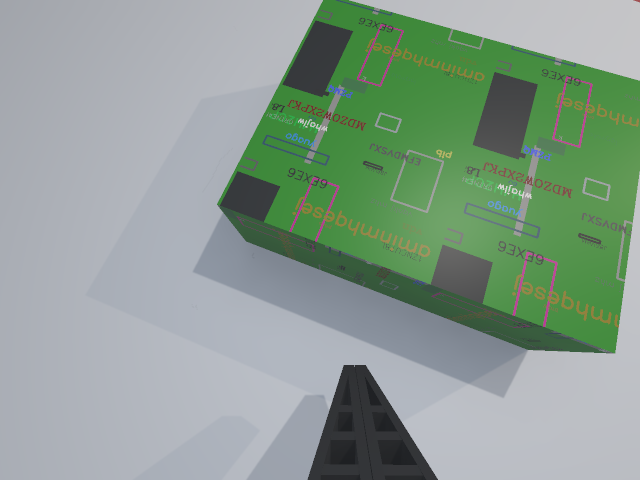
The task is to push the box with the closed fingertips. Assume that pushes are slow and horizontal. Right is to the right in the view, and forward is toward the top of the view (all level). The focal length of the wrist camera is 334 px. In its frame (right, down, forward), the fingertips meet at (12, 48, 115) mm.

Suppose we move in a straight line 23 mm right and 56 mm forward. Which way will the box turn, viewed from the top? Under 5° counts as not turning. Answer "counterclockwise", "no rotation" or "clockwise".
no rotation

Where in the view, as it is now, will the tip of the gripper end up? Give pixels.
(408, 225)

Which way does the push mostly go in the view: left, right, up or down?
up

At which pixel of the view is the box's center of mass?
(426, 171)

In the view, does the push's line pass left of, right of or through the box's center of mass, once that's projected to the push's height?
Through it

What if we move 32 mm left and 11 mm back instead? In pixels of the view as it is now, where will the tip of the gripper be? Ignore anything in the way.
(260, 411)

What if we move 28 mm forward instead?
(352, 296)
